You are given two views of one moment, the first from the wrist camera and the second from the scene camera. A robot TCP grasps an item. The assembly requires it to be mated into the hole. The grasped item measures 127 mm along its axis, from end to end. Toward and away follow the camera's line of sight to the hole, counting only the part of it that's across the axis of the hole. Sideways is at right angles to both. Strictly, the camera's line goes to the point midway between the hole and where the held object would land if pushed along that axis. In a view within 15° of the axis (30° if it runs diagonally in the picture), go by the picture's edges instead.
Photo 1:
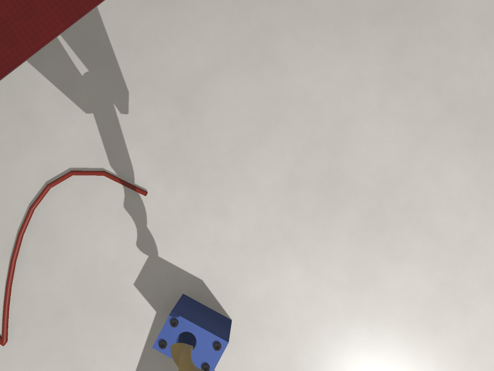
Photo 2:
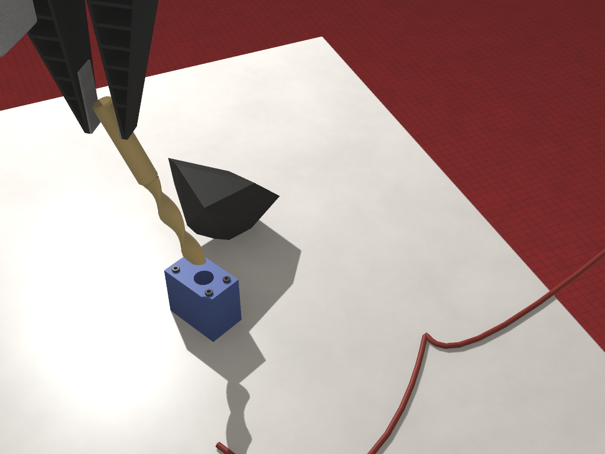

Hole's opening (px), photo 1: [186, 341]
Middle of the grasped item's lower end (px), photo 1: [181, 347]
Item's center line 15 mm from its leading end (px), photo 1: [185, 358]
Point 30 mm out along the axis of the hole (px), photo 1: [176, 364]
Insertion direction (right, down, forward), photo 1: [0.01, 0.02, 1.00]
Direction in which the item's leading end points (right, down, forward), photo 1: [-0.34, 0.06, 0.94]
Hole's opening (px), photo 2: [203, 277]
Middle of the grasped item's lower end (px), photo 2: [198, 261]
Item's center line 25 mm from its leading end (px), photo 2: [181, 233]
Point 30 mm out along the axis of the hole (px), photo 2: [199, 244]
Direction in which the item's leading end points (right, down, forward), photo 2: [0.35, 0.72, 0.60]
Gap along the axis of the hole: 19 mm
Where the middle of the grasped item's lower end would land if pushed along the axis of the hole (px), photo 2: [200, 282]
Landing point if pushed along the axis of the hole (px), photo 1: [187, 334]
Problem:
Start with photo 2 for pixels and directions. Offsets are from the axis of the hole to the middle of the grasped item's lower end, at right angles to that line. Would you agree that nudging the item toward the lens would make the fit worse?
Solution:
Yes
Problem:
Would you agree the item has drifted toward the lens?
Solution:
Yes
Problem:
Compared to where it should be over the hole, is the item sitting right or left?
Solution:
left
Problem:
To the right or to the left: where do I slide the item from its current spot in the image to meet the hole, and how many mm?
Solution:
To the right, 2 mm
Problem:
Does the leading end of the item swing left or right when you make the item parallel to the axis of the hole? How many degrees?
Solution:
19 degrees left
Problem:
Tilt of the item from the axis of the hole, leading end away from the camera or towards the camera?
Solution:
Towards
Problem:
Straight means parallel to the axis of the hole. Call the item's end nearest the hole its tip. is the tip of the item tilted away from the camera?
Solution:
no
